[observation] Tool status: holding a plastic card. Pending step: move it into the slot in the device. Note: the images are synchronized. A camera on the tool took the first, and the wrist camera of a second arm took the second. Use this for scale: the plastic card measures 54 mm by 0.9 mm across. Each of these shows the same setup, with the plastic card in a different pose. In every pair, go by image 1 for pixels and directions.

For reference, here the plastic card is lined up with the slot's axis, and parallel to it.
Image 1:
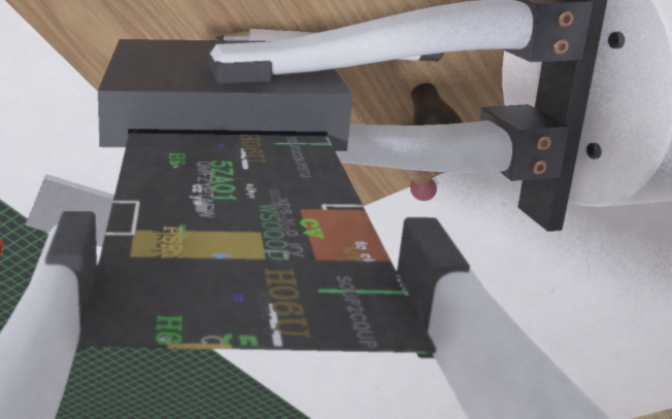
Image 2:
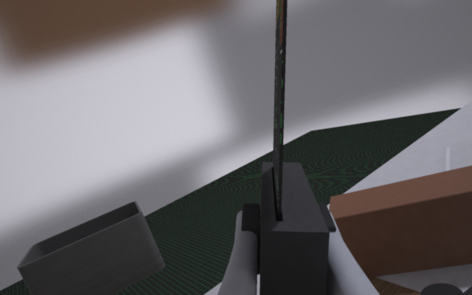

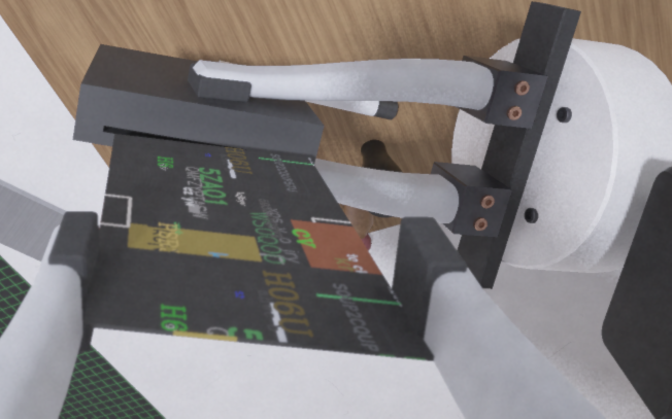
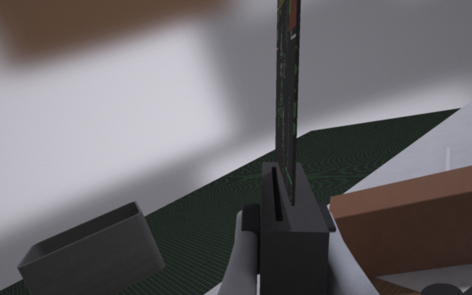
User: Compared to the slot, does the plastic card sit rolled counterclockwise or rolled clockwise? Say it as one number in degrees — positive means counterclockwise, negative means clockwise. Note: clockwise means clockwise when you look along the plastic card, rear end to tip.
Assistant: 2
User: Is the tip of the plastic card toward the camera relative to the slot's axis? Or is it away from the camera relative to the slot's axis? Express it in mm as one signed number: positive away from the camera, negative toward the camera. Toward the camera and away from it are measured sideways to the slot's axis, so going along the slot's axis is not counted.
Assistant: -0.8
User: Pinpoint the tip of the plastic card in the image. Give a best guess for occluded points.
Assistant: (212, 146)
